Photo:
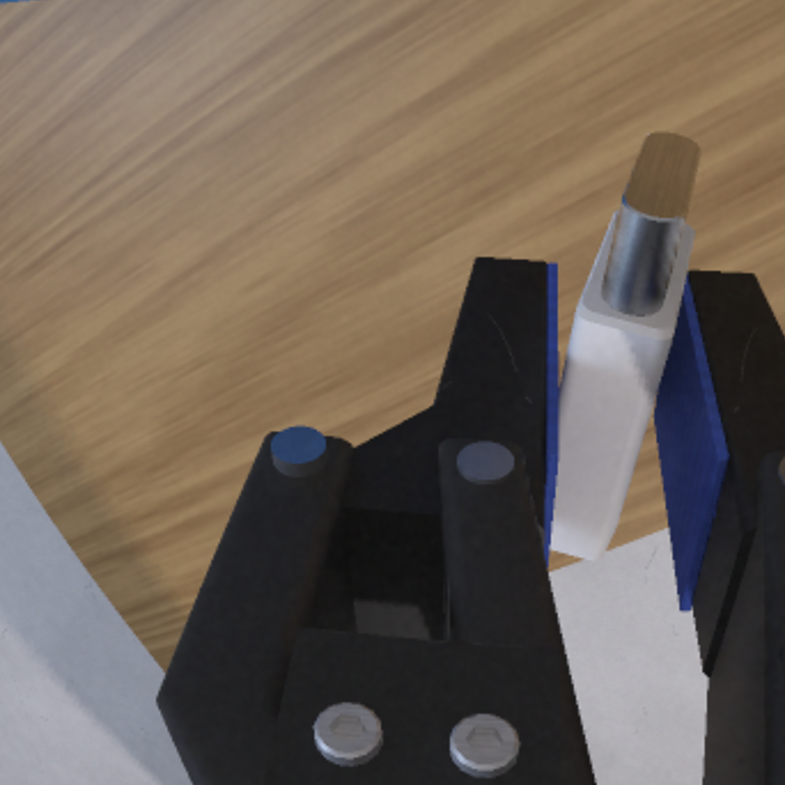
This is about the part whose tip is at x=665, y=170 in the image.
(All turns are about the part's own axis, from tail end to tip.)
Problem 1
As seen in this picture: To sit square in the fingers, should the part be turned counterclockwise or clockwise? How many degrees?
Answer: Counterclockwise, 13°
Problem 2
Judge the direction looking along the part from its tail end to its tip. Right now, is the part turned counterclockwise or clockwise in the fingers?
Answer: Counterclockwise
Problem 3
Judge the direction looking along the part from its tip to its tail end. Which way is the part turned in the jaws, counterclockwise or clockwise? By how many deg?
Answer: Clockwise, 13°
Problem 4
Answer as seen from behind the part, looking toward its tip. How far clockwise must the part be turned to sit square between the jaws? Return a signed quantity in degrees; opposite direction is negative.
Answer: 13
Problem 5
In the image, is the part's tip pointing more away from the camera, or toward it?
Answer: Toward
